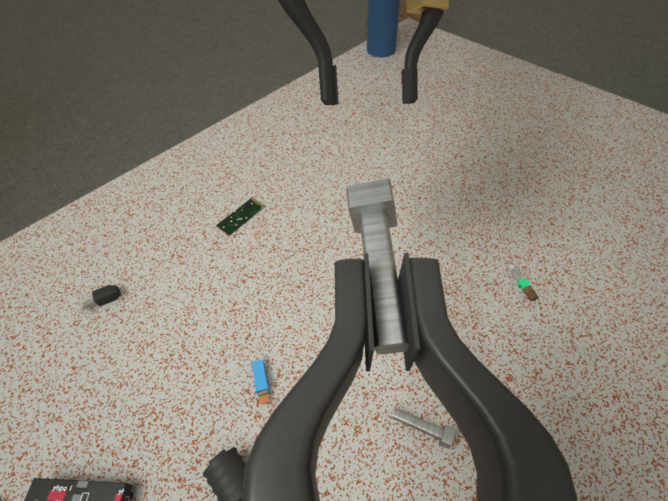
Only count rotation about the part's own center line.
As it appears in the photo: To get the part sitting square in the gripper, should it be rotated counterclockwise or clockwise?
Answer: Clockwise
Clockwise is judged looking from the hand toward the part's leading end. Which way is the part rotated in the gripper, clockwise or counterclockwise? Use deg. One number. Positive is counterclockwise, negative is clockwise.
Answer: 10.9
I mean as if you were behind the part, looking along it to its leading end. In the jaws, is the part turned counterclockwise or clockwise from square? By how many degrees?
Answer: 10.9 deg counterclockwise
